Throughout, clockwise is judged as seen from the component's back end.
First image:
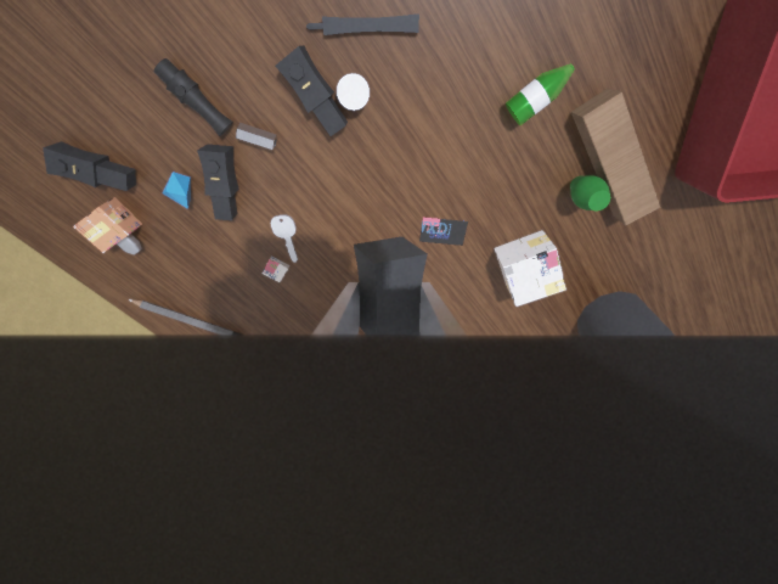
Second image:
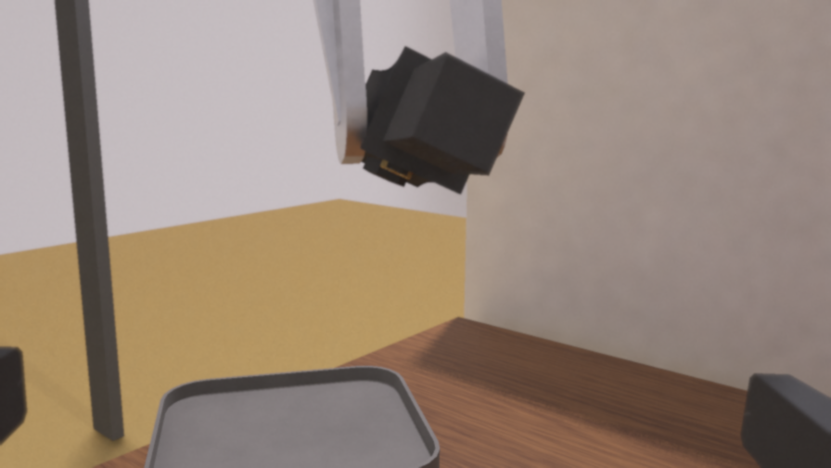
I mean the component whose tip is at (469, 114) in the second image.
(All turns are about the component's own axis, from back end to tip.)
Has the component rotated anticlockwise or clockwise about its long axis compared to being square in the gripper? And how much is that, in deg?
Anticlockwise, 25°
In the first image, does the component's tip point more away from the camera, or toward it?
Away
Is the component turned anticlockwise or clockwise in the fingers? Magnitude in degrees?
Anticlockwise, 25°
